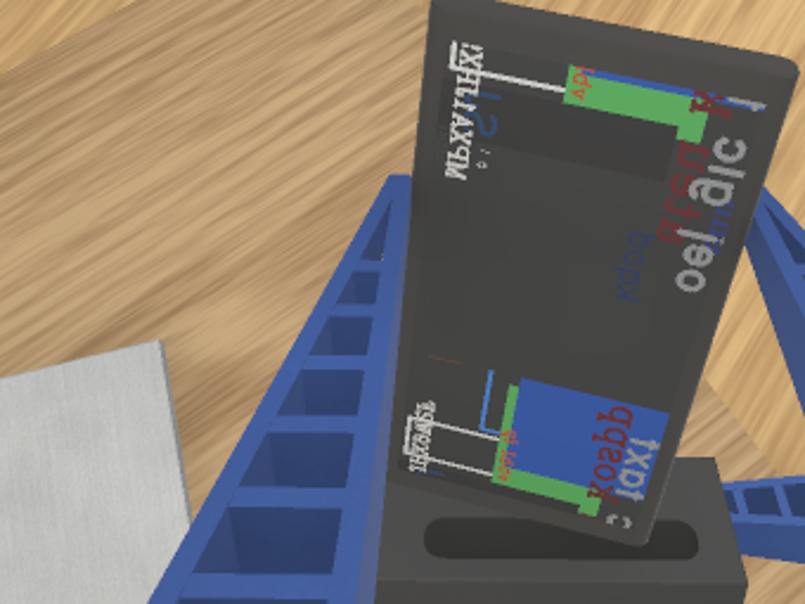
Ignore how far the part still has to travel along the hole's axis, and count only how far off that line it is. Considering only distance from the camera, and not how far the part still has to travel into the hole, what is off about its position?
It is too close to the camera
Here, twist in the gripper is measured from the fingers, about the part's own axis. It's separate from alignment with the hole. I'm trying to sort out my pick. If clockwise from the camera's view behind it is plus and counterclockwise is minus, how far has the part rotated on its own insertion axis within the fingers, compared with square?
12°
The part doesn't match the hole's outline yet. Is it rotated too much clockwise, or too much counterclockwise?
It's rotated too much clockwise.
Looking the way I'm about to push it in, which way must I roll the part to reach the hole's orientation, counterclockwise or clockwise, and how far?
Counterclockwise, 12°.
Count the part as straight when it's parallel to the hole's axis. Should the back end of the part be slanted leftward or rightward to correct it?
It should be slanted leftward.
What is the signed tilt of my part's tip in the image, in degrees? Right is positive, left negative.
-6°
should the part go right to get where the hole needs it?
yes
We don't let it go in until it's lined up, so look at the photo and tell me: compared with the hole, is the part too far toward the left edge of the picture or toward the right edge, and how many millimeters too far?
Toward the left edge, 10.5 mm
